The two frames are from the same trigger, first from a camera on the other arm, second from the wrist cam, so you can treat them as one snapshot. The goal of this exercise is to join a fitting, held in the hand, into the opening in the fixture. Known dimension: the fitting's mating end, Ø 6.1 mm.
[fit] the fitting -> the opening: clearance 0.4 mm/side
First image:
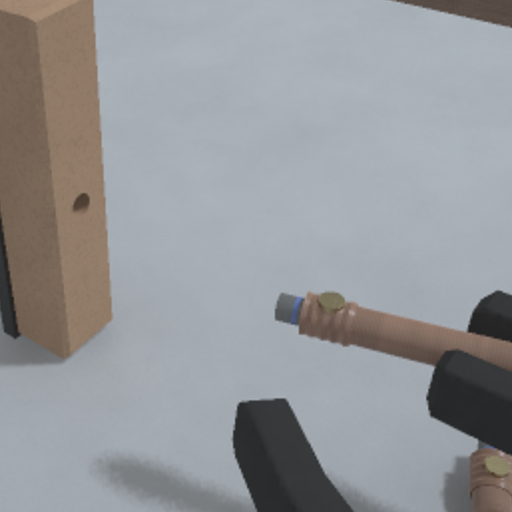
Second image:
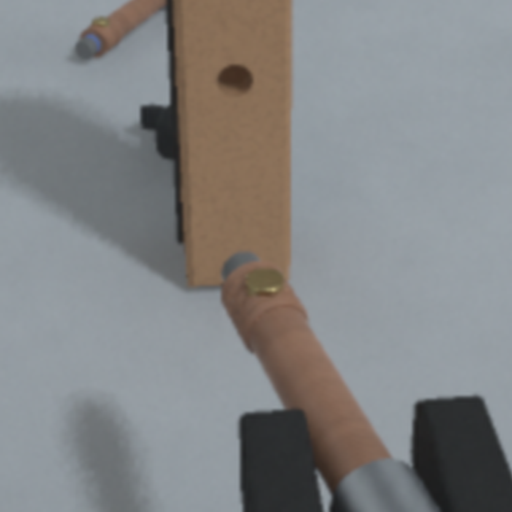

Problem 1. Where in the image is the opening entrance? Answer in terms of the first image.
[81, 205]

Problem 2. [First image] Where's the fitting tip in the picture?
[278, 306]

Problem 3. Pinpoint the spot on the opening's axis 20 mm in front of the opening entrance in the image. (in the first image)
[141, 232]

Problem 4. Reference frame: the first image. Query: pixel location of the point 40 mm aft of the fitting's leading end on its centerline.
[483, 357]

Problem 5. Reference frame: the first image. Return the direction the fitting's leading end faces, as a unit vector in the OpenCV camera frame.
[-0.87, -0.19, 0.46]

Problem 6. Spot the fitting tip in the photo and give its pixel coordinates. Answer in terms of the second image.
[240, 268]

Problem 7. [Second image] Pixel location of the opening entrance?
[235, 80]

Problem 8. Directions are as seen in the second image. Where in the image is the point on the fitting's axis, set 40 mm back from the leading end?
[349, 455]

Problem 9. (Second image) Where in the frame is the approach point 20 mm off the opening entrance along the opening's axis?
[243, 131]

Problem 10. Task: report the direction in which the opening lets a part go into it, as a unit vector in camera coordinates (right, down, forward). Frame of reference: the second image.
[-0.09, -0.48, 0.87]

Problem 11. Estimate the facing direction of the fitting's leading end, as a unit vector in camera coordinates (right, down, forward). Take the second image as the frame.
[-0.33, -0.43, 0.84]

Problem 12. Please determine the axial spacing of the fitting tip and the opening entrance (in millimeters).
60.0 mm

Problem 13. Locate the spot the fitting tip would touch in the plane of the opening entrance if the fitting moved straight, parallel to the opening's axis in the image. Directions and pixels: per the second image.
[216, 83]

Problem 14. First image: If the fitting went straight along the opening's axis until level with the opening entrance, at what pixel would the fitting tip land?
[72, 212]

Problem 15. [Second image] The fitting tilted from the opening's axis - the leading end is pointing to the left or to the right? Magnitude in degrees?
left, 14 degrees

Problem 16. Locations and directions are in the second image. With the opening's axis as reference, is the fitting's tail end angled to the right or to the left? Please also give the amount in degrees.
right, 14 degrees

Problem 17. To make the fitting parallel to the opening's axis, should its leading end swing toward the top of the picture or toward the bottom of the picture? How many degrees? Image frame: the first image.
up, 11 degrees

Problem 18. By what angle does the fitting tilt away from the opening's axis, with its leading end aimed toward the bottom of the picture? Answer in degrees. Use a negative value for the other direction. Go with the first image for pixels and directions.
11

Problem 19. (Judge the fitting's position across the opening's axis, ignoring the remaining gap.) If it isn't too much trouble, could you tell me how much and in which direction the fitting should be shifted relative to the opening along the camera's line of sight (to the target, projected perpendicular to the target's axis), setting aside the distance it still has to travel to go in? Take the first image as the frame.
2.3 mm away from the camera
